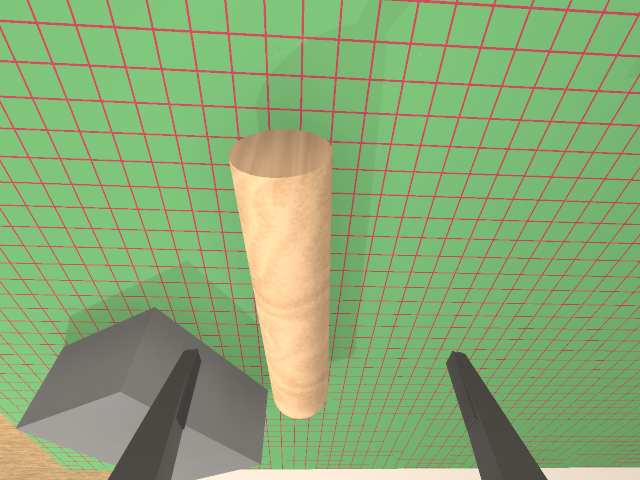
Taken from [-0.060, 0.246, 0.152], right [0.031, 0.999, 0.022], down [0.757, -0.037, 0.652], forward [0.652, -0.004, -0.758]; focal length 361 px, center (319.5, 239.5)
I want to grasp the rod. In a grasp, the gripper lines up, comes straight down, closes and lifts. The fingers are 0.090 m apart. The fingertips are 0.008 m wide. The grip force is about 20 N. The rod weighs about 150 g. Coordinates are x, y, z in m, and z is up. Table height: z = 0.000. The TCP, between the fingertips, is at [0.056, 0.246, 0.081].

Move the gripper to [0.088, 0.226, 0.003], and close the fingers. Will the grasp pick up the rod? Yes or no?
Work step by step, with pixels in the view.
Open fingertips: [210, 264] and [365, 267]
Their height above the table: 0.003 m
Way in: clear.
The fingers overlap it by 0.038 m from their tips.
Width at the pads: 0.040 m
Once gripped, the pads press on it head-on.
Weight: about 150 g
Center of mass: [293, 307], 0.016 m horizontally from the middle of where it's gripped
The pads can hold that.
Answer: Yes
